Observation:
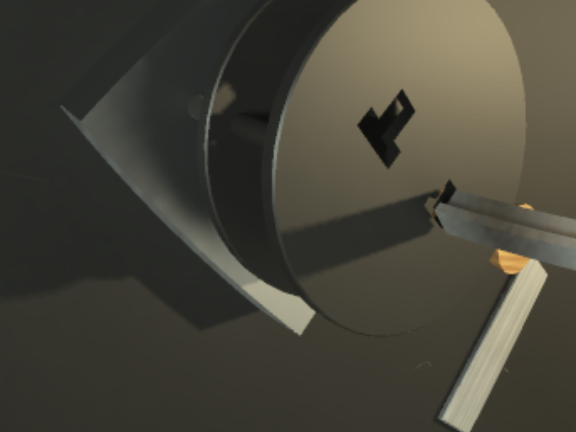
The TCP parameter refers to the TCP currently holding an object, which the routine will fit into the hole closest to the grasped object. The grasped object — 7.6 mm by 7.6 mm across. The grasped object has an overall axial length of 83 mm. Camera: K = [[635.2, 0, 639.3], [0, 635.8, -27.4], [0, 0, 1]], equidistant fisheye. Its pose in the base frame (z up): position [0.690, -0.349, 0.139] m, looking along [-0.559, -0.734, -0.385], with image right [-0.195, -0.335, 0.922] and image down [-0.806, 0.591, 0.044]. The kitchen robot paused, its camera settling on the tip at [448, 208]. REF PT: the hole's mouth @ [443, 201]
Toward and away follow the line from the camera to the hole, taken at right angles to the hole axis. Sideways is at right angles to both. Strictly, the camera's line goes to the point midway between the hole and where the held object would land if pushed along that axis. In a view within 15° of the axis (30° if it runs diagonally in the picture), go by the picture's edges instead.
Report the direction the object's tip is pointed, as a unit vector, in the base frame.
[0.06, 0.04, -1.00]
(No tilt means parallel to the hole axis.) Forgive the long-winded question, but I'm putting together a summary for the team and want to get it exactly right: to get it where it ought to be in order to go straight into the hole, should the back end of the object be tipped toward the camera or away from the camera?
Toward
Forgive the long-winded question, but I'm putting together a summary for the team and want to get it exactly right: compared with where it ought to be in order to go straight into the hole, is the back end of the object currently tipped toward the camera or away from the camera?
Away
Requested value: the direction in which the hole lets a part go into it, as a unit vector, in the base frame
[0.00, 0.00, -1.00]
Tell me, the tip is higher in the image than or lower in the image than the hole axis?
lower
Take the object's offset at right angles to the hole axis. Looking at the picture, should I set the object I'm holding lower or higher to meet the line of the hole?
higher
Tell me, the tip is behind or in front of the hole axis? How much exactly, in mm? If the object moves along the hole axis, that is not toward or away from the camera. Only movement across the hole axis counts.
in front, 1 mm
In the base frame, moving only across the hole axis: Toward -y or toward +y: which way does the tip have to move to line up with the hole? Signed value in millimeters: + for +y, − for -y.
-1
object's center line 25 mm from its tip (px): [559, 238]
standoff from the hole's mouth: 2 mm
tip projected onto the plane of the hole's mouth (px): [440, 205]
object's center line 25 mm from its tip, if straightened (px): [555, 238]
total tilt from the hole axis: 4°
